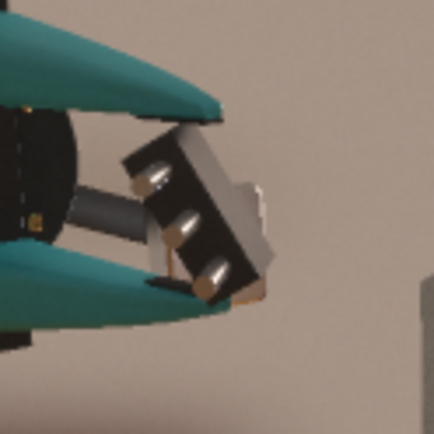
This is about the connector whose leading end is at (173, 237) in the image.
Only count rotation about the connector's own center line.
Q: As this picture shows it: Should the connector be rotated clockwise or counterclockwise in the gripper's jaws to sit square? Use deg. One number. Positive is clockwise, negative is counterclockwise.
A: 29
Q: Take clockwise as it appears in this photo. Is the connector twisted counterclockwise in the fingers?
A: Yes
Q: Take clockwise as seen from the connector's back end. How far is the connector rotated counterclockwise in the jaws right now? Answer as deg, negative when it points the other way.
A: -29
